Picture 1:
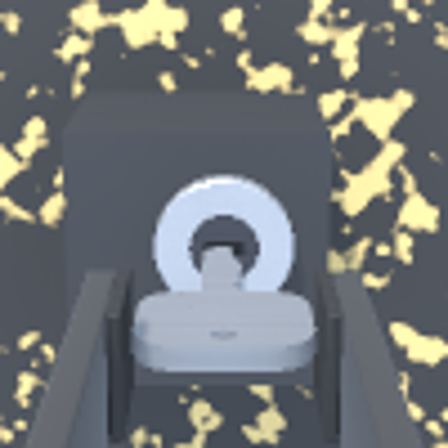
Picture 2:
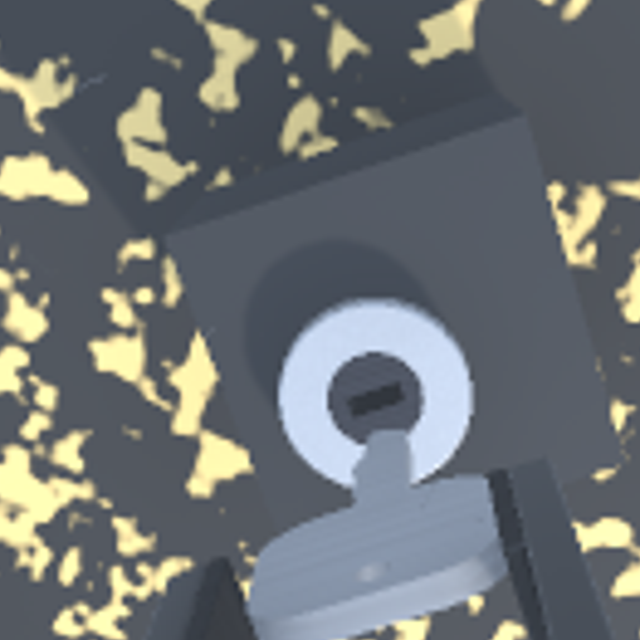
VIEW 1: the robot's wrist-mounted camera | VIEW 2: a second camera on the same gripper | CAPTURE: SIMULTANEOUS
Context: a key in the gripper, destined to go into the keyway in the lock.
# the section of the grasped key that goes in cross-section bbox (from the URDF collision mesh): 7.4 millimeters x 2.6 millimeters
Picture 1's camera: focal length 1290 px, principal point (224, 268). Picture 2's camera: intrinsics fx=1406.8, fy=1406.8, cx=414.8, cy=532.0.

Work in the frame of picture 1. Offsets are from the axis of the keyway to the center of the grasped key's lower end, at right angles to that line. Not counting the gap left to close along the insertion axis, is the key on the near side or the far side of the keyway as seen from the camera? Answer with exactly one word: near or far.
near
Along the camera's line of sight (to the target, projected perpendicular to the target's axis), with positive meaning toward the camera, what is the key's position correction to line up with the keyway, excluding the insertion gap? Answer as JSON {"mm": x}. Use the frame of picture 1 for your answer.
{"mm": -2}
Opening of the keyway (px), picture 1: (224, 248)
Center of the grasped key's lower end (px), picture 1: (224, 253)
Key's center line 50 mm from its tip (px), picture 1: (224, 347)
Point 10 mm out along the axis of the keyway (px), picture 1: (224, 263)
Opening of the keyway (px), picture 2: (375, 399)
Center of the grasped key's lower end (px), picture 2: (380, 440)
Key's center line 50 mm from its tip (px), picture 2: (378, 589)
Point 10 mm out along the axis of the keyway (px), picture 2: (374, 419)
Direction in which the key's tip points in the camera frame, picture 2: [-0.02, -0.35, 0.94]
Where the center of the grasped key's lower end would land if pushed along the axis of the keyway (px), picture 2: (381, 415)
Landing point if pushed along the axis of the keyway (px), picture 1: (224, 236)
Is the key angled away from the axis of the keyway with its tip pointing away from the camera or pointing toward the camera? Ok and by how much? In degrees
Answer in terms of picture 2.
0 deg
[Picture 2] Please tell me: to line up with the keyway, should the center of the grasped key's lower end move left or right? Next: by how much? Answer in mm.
Left, 1 mm
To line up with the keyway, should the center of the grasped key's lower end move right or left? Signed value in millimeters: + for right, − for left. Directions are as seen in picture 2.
-1
